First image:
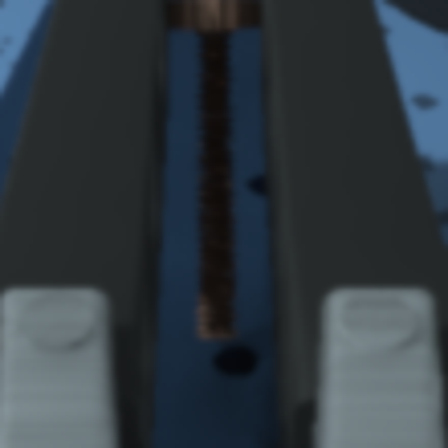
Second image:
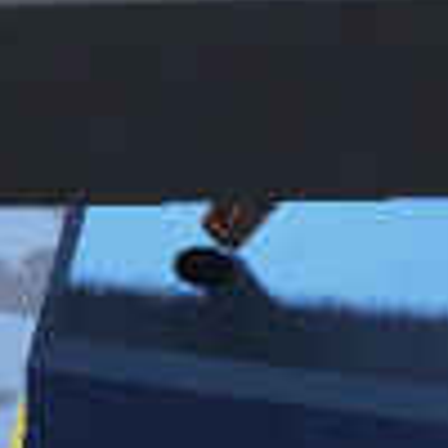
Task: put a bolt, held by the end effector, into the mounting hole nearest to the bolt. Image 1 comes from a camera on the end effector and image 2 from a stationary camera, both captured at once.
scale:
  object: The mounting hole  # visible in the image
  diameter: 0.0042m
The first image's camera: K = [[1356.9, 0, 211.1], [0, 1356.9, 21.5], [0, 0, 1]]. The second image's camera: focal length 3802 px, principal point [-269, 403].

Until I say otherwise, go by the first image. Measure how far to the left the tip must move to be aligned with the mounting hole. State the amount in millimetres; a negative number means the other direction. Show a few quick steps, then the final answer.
Tip at [218, 335], mounting hole at [236, 359]
Gap along the axis ≈ 1.9 mm
Pushed straight in, it lands at [218, 351]
Its miss has a component of 18.5 px to the left
Scale that way ≈ 10.56 px/mm
Offset = 18.5 / 10.56 = 1.8 mm
=> -1.8
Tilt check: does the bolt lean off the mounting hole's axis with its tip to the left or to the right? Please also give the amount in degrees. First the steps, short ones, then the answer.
Tip at [218, 335]
30 mm back along its center line: [214, 17]
If it were straight, that would be at [219, 67]
The difference has a component of 6.6 px to the left
At about 11.26 px/mm, that's 6.6 / 11.26 = 0.6 mm
Its rear end leans asin(0.6 / 30) = 1° that way, so its tip points to the right
=> 1 degree right
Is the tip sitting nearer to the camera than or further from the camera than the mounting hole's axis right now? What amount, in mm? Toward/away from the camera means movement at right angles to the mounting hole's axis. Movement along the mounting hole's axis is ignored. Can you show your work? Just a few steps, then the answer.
The first image: tip at [218, 335], mounting hole at [236, 359]
The second image: tip at [220, 231], mounting hole at [204, 266]
Let g be the gap along the axis, d the offset away from the first image's camera, and s the offset to the right in the first image
s ≈ -1.8 mm
In the first image it looks 2.1 mm out along the axis: 0.71 g + 0.7 d + 0.01 s = 2.1
In the second image it looks 1.0 mm across the axis (right is positive): 1.0 d + 0.02 s = 1.0
Solving: g = 2.0 mm, d = 1.0 mm
=> 1.0 mm further
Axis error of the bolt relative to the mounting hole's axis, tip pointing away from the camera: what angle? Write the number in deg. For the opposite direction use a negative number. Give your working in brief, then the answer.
If it were straight, the bolt would be seen about 46° from end-on
It's seen about 78° from end-on
Its rear end leans 78 - 46 = 32° further from the camera, so its tip points nearer to the camera
=> -32
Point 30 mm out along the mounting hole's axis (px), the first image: [239, 94]
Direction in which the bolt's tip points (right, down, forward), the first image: [0.01, 1.00, -0.01]
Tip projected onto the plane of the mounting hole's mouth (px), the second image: [219, 251]
